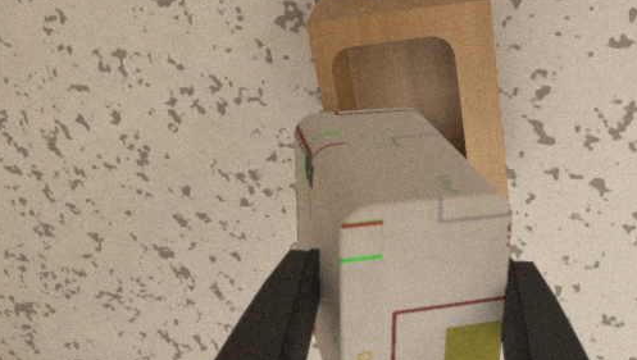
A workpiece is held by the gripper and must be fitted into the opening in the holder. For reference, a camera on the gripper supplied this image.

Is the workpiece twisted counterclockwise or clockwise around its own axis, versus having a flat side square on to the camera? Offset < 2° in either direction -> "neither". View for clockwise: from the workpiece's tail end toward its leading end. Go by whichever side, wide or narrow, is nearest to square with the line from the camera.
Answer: clockwise
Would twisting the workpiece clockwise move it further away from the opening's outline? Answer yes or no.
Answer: Yes
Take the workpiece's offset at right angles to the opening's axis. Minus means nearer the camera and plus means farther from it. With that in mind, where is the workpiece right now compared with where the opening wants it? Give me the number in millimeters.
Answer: +9 mm
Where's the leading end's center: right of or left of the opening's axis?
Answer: left
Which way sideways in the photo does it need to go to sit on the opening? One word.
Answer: right
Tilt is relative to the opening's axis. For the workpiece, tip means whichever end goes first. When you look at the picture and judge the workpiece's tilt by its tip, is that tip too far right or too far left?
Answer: The tip is too far left.
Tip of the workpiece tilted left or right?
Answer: Left
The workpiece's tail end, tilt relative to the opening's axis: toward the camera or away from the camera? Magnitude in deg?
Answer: toward, 6°
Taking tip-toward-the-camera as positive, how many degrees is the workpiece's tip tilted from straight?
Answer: -6 degrees
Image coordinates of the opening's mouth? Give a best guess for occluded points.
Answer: (403, 129)
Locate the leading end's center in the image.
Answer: (360, 205)
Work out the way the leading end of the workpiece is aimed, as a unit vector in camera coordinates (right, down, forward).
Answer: [-0.27, -0.37, 0.89]
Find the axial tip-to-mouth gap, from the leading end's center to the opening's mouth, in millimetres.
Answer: 38 mm
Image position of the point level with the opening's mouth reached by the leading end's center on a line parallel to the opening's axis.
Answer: (370, 149)
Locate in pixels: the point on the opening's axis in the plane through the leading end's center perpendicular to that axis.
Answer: (398, 183)
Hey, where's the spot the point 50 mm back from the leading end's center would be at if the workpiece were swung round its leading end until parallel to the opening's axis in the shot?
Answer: (341, 311)
